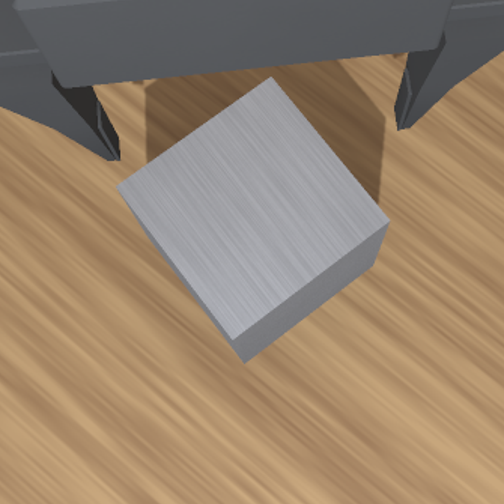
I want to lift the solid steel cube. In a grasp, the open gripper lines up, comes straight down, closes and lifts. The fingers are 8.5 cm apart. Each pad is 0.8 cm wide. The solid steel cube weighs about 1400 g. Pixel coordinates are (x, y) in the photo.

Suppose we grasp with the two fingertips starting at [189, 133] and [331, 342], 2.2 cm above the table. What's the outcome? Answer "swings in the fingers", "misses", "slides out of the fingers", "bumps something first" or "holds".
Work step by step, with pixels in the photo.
Way in: clear.
The fingers overlap it by 3.5 cm from their tips.
Width at the pads: 5.6 cm
Once gripped, the pads press on it head-on.
Weight: about 1400 g
Center of mass: [256, 230], 0.0 cm horizontally from the middle of where it's gripped
The pads can hold that.
Answer: holds
